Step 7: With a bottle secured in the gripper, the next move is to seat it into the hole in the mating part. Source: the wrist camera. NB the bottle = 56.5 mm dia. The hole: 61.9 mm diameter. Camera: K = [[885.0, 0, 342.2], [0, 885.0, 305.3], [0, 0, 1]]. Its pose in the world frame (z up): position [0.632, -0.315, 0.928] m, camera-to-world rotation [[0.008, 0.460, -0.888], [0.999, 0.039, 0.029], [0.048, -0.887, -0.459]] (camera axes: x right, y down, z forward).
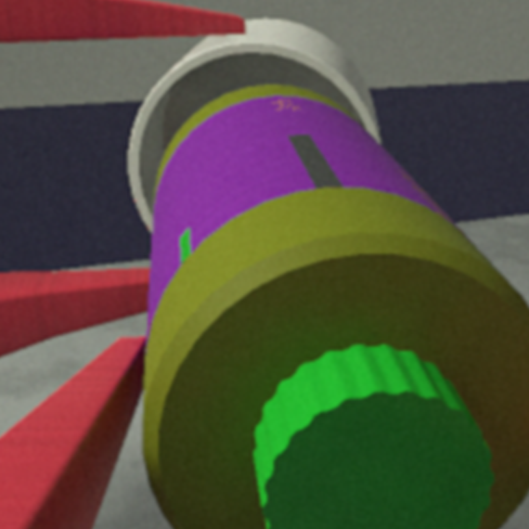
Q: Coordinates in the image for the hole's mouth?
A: (257, 173)
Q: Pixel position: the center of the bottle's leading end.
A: (272, 200)
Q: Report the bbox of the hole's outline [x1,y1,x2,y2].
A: [138, 53, 373, 281]
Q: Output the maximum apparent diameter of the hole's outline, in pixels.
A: 238
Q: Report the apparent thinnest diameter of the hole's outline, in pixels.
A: 227
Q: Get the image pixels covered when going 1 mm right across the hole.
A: 3.8
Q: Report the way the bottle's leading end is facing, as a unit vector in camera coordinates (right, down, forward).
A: [-0.18, -0.39, 0.90]
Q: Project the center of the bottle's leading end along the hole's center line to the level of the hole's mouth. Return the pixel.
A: (276, 180)
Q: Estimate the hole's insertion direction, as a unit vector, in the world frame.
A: [-1.00, 0.00, -0.06]
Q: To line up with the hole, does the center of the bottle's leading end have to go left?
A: Yes
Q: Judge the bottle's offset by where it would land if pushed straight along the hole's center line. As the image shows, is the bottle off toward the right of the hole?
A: Yes
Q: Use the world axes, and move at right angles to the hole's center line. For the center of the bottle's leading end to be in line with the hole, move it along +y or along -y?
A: -y
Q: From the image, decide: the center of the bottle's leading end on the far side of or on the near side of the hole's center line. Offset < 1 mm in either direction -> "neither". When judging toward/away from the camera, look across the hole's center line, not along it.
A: neither
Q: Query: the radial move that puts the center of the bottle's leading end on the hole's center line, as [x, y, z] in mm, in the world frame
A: [-0.1, -5.2, 1.6]
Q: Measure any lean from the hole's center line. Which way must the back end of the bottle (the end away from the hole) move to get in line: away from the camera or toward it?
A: Away from the camera
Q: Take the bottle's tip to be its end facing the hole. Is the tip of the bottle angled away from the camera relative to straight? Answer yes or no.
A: yes
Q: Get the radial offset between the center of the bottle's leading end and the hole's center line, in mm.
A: 5.5
